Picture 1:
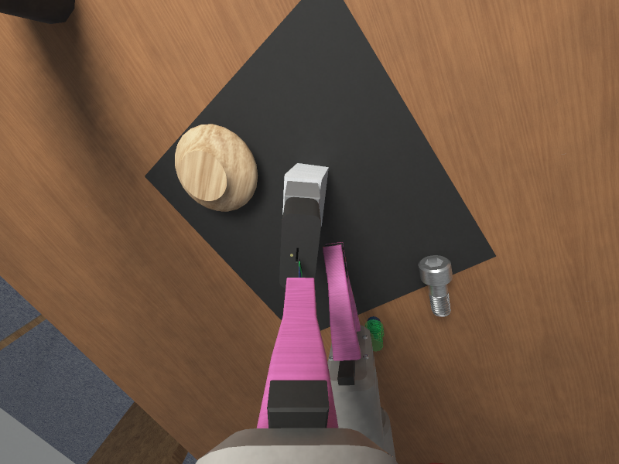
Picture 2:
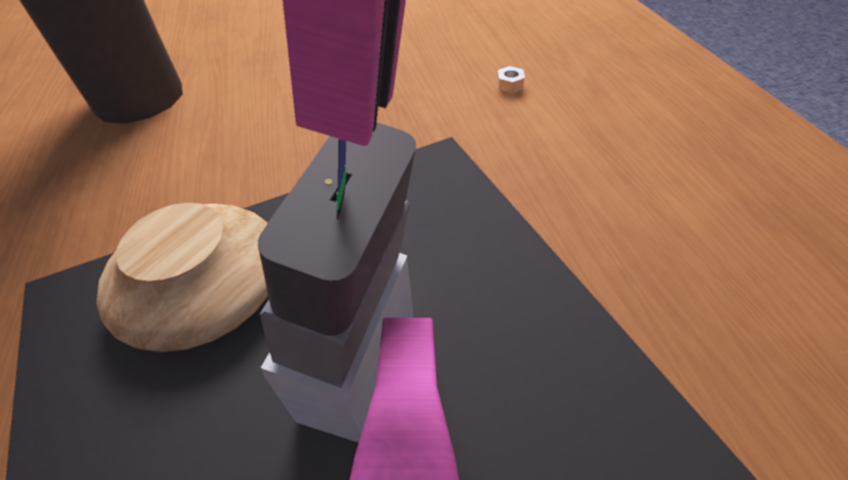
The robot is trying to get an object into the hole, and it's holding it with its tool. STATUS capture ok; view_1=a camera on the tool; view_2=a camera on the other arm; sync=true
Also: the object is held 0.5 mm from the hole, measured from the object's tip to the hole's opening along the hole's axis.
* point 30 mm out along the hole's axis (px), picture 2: (343, 95)
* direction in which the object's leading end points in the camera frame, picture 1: [-0.02, -0.46, 0.89]
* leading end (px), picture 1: (300, 264)
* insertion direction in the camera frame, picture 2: [-0.16, 0.60, 0.79]
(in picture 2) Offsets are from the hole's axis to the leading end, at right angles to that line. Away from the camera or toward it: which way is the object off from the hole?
toward
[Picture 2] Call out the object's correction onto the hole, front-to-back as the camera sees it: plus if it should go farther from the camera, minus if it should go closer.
+7.1 mm
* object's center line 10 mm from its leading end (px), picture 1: (300, 272)
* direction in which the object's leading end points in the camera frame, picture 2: [-0.16, 0.60, 0.79]
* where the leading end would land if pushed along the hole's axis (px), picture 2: (340, 206)
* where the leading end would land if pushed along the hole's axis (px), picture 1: (300, 263)
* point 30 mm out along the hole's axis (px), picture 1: (296, 283)
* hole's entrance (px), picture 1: (297, 255)
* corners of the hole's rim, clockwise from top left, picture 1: (296, 248), (298, 248), (297, 262), (295, 262)
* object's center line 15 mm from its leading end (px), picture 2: (342, 164)
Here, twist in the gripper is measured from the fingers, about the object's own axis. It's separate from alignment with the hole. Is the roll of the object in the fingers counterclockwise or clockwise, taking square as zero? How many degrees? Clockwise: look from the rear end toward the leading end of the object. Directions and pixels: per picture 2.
10 degrees counterclockwise
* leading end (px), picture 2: (340, 205)
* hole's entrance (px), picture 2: (341, 187)
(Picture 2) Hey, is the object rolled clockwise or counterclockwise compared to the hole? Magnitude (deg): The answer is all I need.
13 degrees counterclockwise
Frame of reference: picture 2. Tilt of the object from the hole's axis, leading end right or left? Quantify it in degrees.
0 degrees
